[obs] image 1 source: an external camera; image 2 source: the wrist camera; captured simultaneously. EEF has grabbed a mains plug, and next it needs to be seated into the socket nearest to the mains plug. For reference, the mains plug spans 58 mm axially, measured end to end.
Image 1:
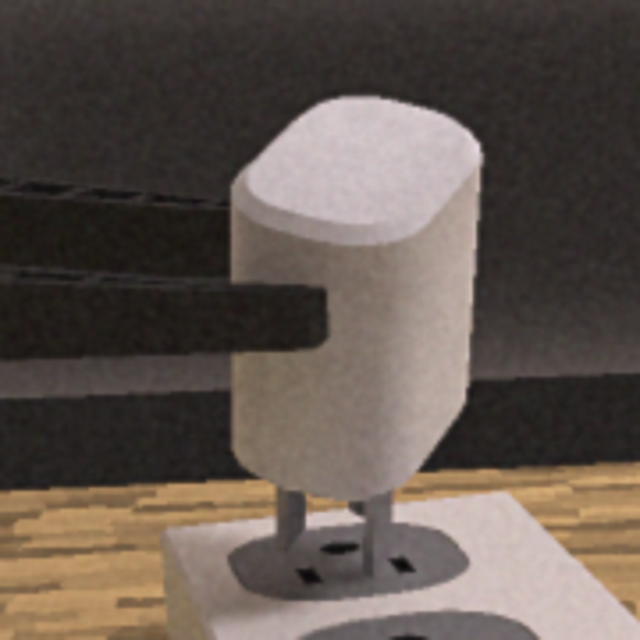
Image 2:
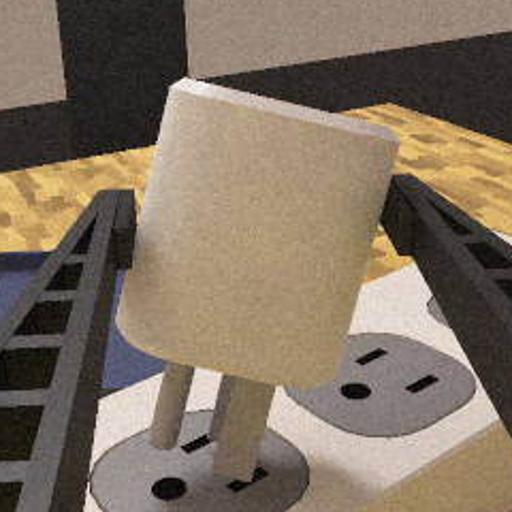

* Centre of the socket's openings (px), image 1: (348, 559)
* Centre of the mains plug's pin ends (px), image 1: (348, 532)
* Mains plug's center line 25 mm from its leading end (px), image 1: (353, 381)
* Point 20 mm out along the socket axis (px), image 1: (340, 419)
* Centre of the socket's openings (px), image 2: (198, 473)
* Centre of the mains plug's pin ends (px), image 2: (196, 452)
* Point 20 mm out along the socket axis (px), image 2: (191, 367)
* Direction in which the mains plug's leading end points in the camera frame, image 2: [-0.23, 0.96, 0.13]
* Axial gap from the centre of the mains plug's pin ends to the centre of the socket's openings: 3.9 mm
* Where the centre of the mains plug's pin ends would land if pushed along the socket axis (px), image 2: (197, 472)
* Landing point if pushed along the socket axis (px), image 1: (350, 559)

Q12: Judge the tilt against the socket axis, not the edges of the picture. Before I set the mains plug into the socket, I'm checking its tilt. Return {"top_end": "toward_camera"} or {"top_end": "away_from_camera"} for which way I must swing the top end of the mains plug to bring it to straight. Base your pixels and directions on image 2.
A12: {"top_end": "toward_camera"}

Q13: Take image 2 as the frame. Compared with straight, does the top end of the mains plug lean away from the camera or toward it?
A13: away

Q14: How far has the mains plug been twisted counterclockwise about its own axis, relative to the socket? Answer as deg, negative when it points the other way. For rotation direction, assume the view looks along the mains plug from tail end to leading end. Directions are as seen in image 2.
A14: -35.5

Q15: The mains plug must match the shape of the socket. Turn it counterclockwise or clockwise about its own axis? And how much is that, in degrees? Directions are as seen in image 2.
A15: 35.5° counterclockwise

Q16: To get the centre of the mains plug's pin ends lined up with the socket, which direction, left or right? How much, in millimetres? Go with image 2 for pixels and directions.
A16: 0.1 mm right

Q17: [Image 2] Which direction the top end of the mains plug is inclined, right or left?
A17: It is inclined to the right.

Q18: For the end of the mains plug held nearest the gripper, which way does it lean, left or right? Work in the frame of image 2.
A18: right

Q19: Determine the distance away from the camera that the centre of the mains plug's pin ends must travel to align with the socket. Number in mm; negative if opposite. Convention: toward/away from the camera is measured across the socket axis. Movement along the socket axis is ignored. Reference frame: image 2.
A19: -0.2
